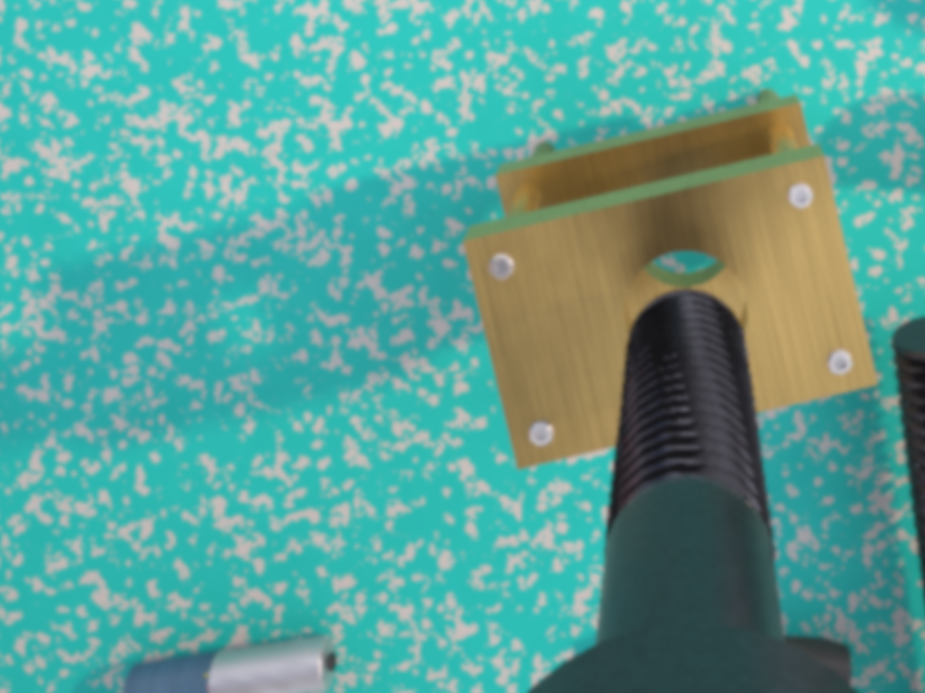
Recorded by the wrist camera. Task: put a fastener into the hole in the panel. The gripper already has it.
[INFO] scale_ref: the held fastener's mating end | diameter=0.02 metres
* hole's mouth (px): (686, 312)
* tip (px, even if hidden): (686, 346)
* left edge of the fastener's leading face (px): (630, 347)
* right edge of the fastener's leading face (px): (742, 344)
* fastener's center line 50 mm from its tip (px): (688, 525)
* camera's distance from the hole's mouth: 21.7 cm
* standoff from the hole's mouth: 8.3 mm
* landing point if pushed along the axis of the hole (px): (685, 324)

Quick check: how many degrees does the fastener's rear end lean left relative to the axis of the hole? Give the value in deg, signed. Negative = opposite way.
0

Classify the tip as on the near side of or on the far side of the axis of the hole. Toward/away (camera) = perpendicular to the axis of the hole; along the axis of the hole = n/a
far side

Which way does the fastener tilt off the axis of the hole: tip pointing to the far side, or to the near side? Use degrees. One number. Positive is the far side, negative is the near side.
1
